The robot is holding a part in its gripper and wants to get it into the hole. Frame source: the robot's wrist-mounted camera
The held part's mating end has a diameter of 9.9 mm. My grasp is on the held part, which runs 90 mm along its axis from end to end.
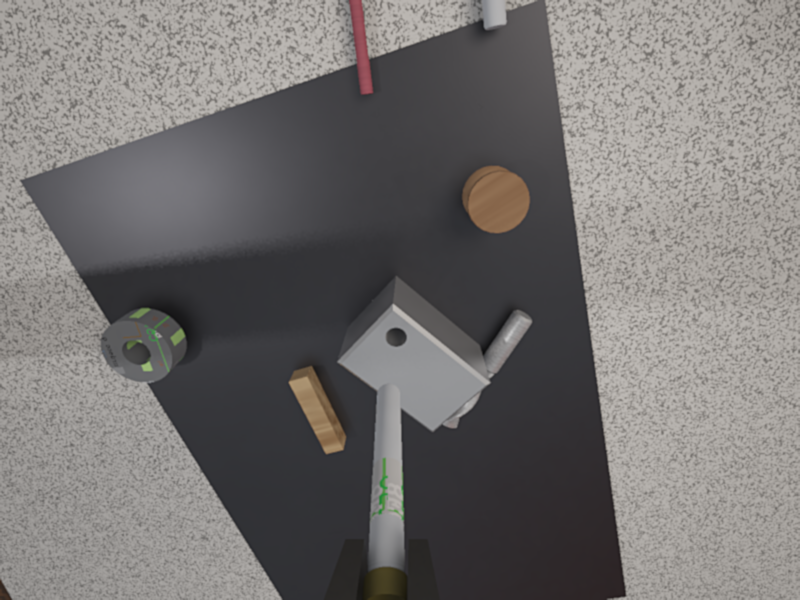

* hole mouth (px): (396, 337)
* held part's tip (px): (388, 392)
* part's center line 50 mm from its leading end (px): (387, 481)
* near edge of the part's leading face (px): (389, 383)
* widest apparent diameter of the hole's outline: 22 px
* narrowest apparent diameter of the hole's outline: 19 px
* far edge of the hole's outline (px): (395, 346)
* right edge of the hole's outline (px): (407, 338)
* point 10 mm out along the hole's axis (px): (395, 347)
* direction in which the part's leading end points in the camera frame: [-0.02, -0.39, 0.92]
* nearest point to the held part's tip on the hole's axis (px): (392, 376)
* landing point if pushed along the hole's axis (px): (392, 350)
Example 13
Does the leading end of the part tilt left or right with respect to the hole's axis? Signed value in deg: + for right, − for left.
-3
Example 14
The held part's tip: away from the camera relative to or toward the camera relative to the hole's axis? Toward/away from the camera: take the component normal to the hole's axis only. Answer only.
away
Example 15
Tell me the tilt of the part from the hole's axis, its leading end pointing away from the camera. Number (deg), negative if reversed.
0
